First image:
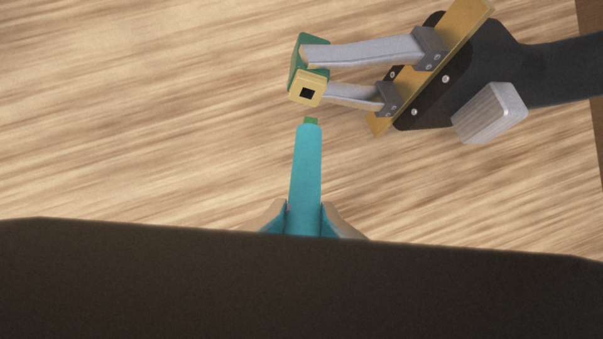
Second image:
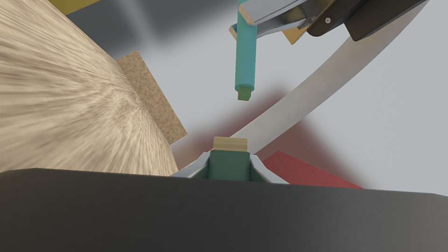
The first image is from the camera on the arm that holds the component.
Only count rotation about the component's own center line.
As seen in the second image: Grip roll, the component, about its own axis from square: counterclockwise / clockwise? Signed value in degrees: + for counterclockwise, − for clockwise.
10.3

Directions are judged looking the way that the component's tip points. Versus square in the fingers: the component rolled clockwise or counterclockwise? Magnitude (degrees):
Clockwise, 10.3°
